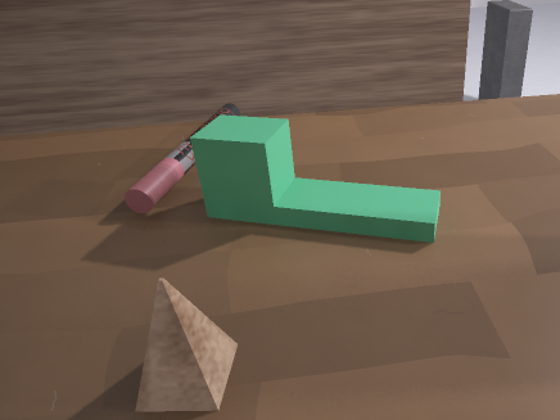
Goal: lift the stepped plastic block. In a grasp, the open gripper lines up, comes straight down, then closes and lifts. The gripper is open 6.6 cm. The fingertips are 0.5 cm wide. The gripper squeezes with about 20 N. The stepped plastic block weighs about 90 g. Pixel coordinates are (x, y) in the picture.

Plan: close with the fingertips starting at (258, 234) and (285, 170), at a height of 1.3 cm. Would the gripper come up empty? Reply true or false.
false
